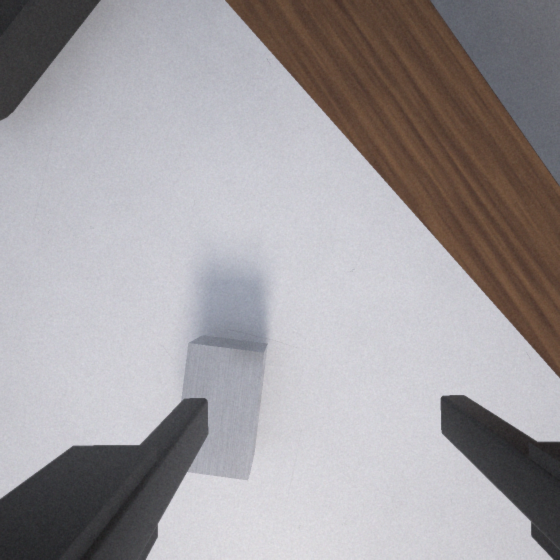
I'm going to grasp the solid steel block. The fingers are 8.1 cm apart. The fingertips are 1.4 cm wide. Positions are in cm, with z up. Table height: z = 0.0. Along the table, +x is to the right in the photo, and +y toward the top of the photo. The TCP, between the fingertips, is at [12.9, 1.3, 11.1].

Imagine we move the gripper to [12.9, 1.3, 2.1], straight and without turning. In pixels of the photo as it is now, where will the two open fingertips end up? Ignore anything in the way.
[241, 365] and [381, 364]

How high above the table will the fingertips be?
2.1 cm

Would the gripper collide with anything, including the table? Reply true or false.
true
